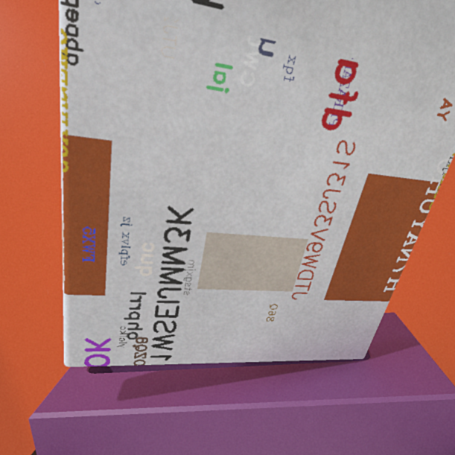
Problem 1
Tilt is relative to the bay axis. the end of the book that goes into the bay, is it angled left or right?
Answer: left
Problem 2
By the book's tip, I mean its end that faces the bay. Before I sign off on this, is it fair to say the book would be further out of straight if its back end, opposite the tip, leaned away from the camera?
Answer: No
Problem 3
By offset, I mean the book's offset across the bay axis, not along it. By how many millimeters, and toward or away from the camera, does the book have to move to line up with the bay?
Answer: 13.8 mm away from the camera.
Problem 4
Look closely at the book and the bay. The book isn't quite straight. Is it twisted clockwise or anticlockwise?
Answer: anticlockwise
